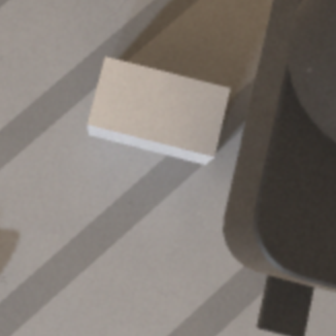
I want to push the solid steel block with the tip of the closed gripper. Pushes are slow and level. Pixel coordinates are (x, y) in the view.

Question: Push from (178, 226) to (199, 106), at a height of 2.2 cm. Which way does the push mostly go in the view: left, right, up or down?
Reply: up

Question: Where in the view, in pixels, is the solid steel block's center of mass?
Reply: (156, 112)

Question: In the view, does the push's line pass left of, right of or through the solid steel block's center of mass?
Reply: Right of it

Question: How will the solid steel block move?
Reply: It slides, and turns counterclockwise by about 50° (seen from above).
